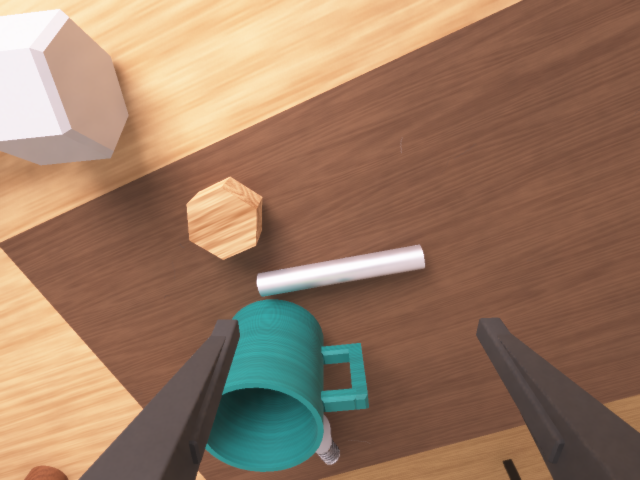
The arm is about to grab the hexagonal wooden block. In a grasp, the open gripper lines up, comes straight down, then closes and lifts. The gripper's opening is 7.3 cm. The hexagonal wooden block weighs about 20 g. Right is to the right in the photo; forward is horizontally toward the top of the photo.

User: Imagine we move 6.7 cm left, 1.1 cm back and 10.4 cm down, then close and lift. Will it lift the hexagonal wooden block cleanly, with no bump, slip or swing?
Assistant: No

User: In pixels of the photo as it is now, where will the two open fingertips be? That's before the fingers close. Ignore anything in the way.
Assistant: (162, 228) and (288, 227)
